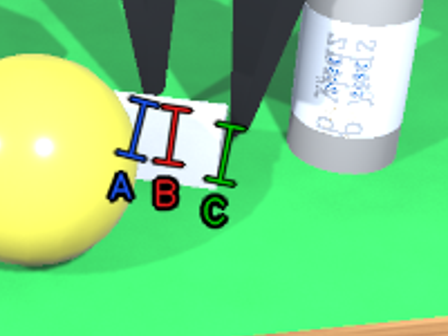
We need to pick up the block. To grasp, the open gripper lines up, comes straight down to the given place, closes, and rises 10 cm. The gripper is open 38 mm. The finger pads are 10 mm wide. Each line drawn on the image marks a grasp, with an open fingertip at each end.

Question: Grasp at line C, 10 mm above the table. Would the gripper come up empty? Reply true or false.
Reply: false
